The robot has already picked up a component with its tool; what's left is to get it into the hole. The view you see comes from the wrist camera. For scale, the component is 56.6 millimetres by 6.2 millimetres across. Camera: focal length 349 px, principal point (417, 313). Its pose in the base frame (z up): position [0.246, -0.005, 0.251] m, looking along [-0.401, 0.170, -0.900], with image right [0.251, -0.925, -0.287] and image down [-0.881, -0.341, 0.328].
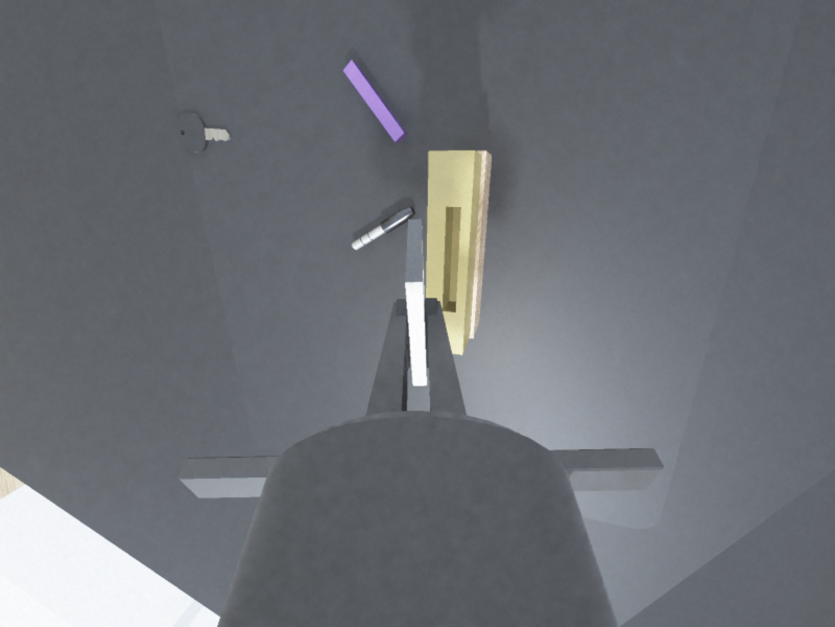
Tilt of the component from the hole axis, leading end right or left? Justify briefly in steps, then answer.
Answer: Leading end at (417, 271)
50 mm back along its center line: (417, 339)
If it were straight, that would be at (379, 300)
The difference has a component of 32.8 px right
At about 2.43 px/mm, that's 32.8 / 2.43 = 13.5 mm
Its back end leans asin(13.5 / 50) = 16° that way, so its leading end points left
Answer: left

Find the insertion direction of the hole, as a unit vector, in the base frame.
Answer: [0.00, 0.00, -1.00]

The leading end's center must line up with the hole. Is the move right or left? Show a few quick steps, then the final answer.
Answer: Leading end at (417, 271), hole at (451, 262)
Gap along the axis ≈ 20.9 mm
Pushed straight in, it lands at (428, 263)
Its miss has a component of 23.0 px left
Scale that way ≈ 1.75 px/mm
Offset = 23.0 / 1.75 = 13.1 mm
Answer: right

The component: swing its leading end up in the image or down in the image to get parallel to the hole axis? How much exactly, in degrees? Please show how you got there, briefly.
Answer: Leading end at (417, 271)
50 mm back along its center line: (417, 339)
If it were straight, that would be at (379, 300)
The difference has a component of 40.5 px down in the image
At about 2.39 px/mm, that's 40.5 / 2.39 = 16.9 mm
Its back end leans asin(16.9 / 50) = 20° that way, so its leading end points up in the image
Answer: down, 20°

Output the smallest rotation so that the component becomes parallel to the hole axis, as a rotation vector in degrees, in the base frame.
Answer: [-21, 15, 0]

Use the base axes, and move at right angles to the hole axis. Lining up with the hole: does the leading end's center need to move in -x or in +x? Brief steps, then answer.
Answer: Move right ≈ 13.2 mm, along [0.26, -0.97, 0.00]
Move down in the image ≈ -1.4 mm, along [-0.97, -0.26, 0.00]
x: 13.2 × 0.26 + -1.4 × -0.97 = 4.8 mm
Answer: +x

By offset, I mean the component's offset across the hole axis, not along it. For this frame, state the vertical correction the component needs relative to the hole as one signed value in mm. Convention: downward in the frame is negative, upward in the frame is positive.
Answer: +1.4 mm

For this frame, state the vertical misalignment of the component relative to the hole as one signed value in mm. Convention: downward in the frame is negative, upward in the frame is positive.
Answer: -1.4 mm

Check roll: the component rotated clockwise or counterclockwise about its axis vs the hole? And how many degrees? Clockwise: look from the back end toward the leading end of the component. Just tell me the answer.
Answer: 0°
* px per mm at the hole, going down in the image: 1.8
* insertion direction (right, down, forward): [0.29, -0.33, 0.90]
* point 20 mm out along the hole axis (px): (443, 269)
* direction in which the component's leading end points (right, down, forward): [0.00, -0.64, 0.77]
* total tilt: 26°
